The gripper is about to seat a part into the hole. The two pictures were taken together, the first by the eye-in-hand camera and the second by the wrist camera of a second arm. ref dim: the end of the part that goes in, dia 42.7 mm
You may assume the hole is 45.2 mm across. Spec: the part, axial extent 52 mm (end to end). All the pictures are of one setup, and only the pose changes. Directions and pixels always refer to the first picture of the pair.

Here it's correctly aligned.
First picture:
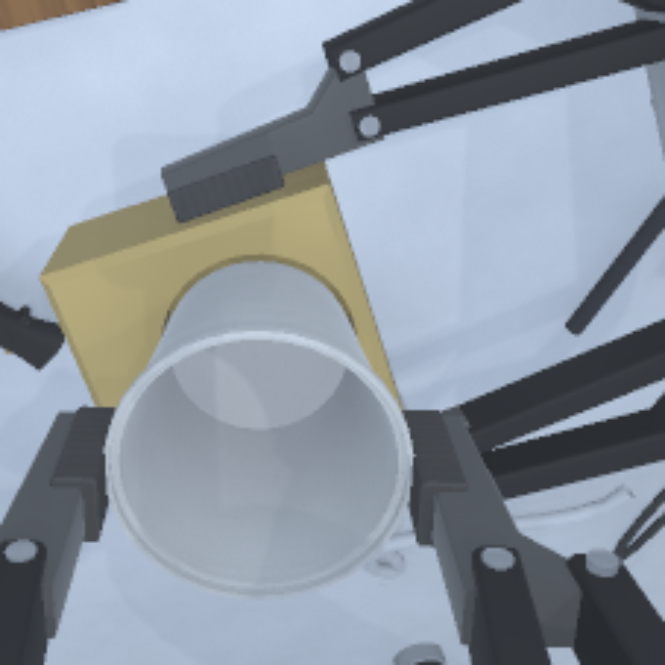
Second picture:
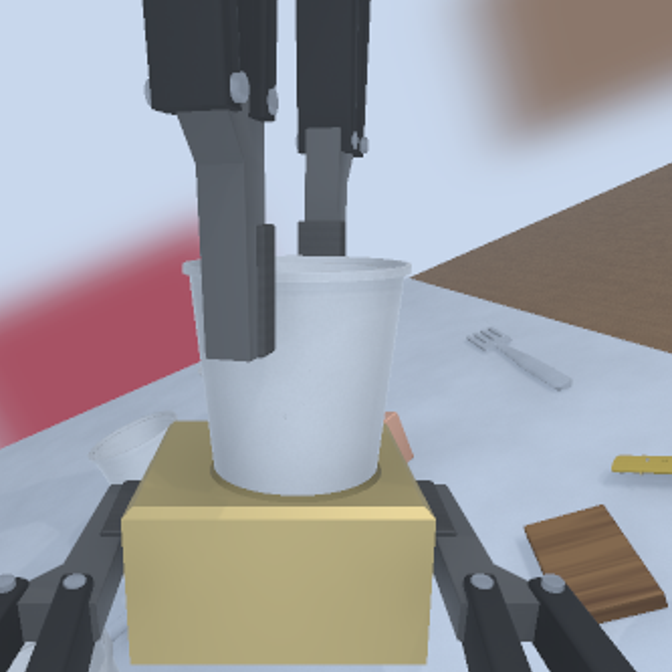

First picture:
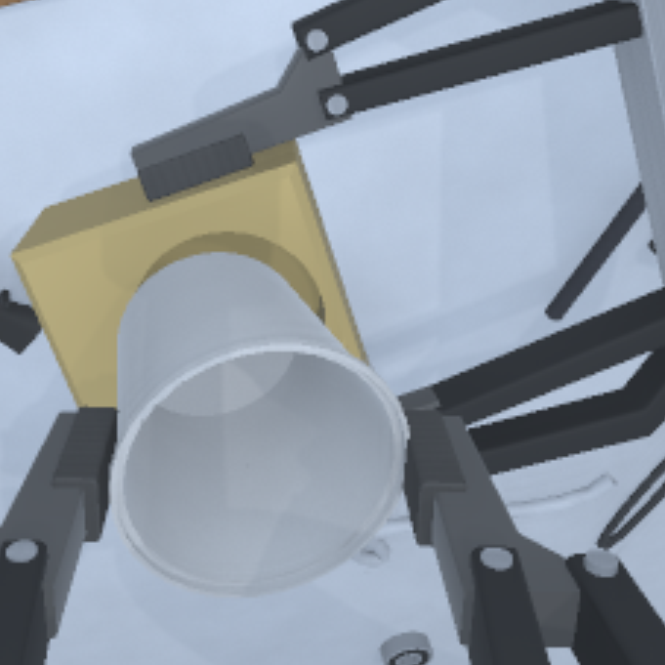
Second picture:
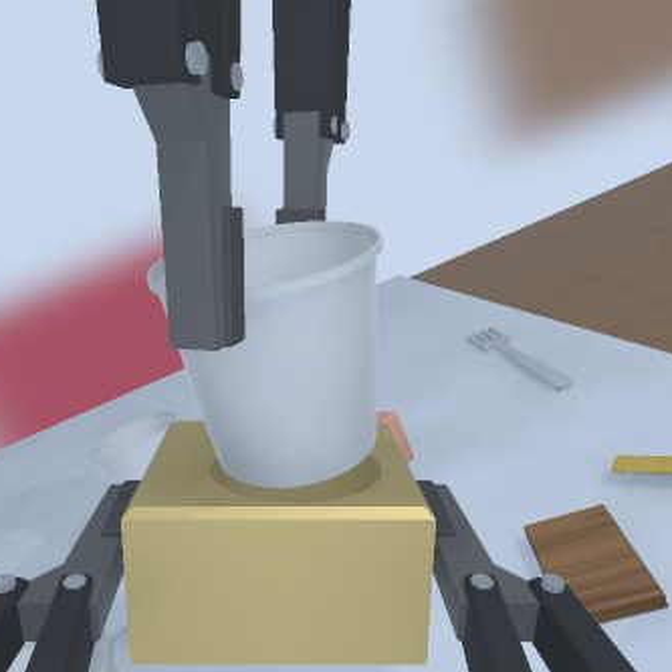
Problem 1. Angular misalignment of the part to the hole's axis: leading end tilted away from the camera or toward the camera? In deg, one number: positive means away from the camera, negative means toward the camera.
-4
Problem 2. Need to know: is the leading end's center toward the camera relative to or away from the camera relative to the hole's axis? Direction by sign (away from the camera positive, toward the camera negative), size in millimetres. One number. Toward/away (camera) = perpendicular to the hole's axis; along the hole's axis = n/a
+1.3

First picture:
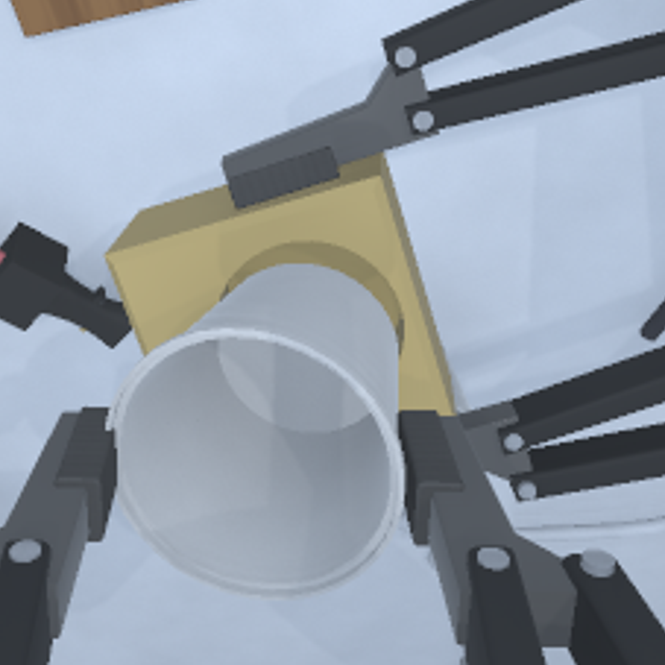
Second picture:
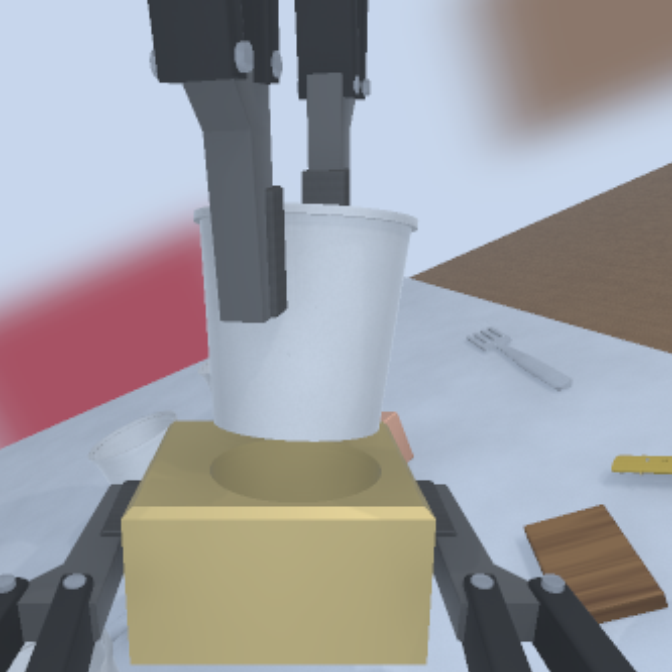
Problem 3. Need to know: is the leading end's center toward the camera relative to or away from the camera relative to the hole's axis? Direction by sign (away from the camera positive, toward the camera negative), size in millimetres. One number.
-0.1
